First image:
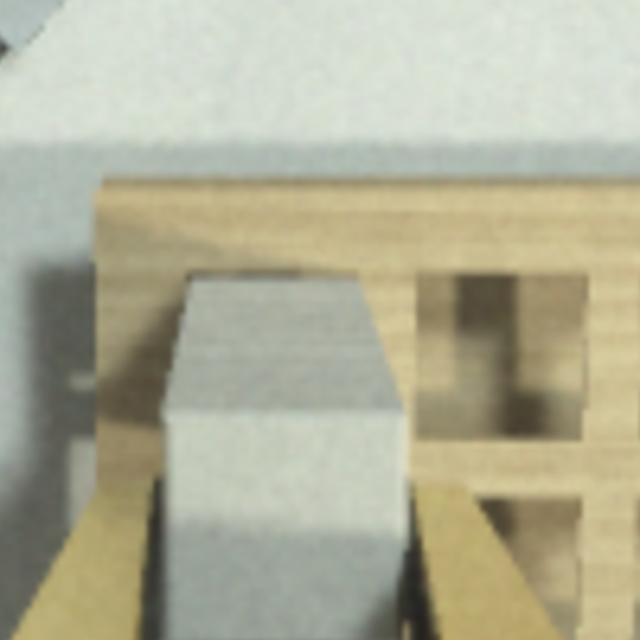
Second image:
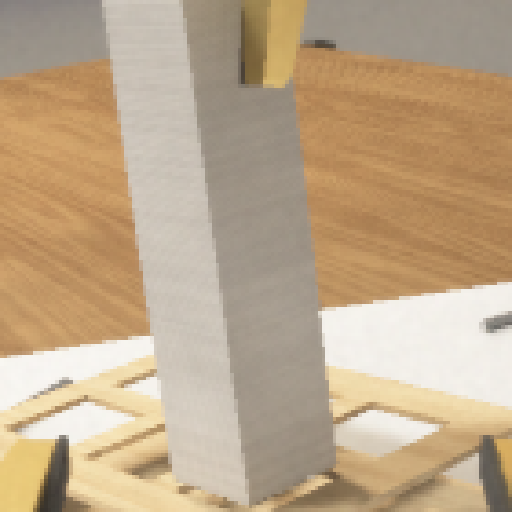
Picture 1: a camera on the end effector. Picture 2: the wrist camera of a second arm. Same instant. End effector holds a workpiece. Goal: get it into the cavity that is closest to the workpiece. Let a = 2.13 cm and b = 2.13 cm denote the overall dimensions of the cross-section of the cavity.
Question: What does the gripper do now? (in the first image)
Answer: It's lined up and straight, so push it straight in.
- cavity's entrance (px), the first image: [273, 358]
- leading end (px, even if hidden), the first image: [275, 358]
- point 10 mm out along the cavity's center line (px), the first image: [274, 372]
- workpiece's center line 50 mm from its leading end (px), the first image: [279, 445]
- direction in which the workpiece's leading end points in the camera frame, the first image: [0.00, -0.19, 0.98]
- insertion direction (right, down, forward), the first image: [0.00, -0.19, 0.98]
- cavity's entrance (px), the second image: [258, 482]
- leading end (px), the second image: [255, 475]
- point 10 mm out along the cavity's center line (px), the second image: [250, 429]
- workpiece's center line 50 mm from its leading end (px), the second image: [218, 195]
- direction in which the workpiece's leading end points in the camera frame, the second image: [0.12, 0.94, 0.32]
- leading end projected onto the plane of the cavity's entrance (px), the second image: [256, 482]
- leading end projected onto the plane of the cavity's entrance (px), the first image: [274, 356]
